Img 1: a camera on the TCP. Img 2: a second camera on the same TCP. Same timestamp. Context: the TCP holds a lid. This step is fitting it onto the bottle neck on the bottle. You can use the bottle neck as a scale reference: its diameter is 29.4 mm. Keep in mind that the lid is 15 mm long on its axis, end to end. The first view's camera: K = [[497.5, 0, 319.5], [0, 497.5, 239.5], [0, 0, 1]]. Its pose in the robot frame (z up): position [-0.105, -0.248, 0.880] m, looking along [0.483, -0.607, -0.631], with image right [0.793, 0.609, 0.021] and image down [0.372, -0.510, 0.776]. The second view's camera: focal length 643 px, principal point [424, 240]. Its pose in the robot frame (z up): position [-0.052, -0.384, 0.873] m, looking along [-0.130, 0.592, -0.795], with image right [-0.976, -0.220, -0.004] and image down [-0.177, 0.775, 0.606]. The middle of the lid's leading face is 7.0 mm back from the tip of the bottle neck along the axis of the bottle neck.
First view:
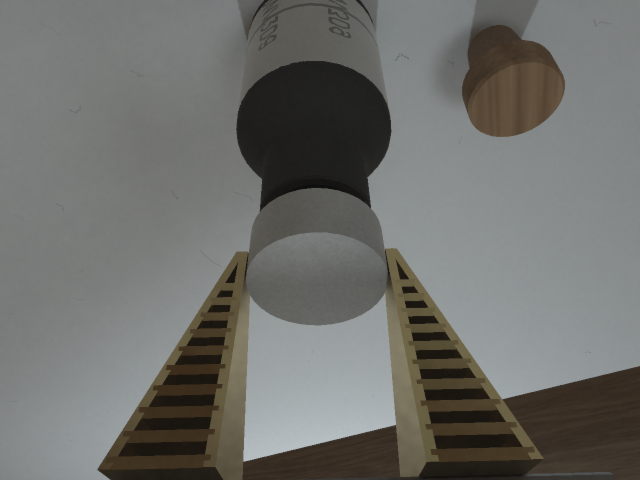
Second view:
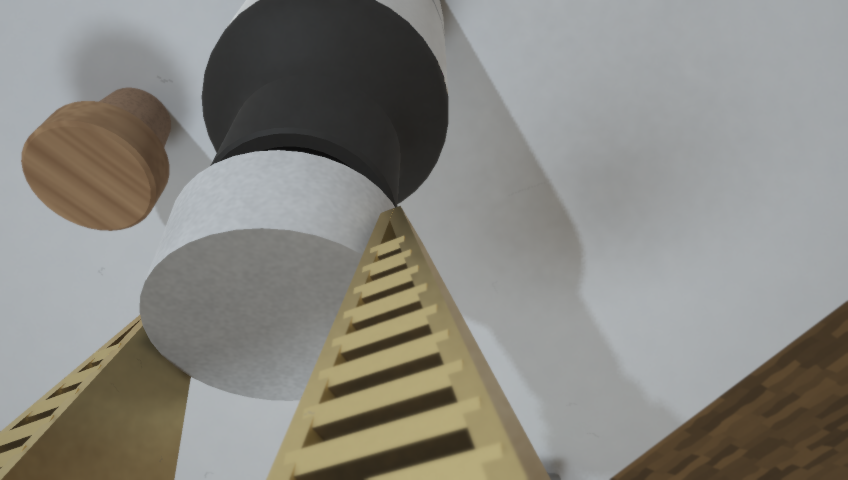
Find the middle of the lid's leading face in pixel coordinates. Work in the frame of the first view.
[316, 238]

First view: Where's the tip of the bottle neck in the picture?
[315, 217]

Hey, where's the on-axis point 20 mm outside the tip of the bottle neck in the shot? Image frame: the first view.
[317, 280]

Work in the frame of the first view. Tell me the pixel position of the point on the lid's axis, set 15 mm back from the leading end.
[317, 283]

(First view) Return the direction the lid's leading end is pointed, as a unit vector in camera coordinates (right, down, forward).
[-0.02, -0.70, 0.71]

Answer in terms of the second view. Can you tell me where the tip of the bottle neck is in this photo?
[299, 216]

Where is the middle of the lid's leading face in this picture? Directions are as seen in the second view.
[290, 244]

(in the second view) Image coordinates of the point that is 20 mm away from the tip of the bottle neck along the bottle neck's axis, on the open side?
[274, 307]

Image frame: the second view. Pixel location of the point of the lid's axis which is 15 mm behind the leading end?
[278, 326]

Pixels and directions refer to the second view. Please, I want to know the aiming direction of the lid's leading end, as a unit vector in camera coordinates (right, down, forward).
[-0.05, -0.68, 0.73]

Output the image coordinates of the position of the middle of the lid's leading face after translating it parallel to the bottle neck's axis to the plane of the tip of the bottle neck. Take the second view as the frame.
[298, 216]

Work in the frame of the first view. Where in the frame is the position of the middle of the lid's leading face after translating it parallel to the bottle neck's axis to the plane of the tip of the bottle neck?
[316, 217]

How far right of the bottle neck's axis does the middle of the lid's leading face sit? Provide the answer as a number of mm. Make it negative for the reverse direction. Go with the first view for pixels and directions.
0.1

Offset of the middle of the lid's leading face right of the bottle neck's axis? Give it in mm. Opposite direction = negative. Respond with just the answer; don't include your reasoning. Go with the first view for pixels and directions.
0.1

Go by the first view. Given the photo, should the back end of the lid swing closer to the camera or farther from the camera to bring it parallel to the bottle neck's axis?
farther

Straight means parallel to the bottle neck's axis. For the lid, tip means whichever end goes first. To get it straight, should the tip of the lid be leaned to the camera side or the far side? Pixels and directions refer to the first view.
Lean it 6° to the camera side.

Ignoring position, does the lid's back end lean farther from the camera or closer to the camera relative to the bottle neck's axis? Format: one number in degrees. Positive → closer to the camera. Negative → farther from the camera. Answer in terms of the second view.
-4

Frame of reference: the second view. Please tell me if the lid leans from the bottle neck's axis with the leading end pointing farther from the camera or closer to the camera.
closer
